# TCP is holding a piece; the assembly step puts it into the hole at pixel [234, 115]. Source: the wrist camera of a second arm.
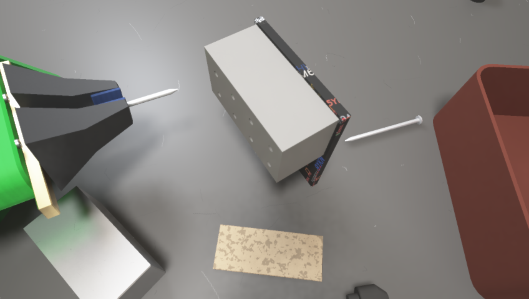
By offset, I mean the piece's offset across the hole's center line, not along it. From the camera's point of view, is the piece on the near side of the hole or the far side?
The far side.
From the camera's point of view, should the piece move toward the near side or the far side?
Toward the near side.
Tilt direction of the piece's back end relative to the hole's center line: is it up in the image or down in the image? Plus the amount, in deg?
up, 8°
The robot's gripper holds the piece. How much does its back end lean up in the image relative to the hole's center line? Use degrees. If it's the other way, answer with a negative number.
8
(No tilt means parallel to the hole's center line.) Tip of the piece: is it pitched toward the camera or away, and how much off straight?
Toward, 15°
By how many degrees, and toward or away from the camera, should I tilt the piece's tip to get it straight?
15 degrees, away from the camera.
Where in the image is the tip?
(178, 89)
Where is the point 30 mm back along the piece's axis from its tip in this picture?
(131, 103)
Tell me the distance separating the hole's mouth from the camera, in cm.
19.1 cm
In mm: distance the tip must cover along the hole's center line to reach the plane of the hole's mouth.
20.0 mm
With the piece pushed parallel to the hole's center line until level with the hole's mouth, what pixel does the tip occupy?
(206, 76)
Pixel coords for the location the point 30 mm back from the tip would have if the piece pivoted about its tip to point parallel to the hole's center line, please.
(132, 110)
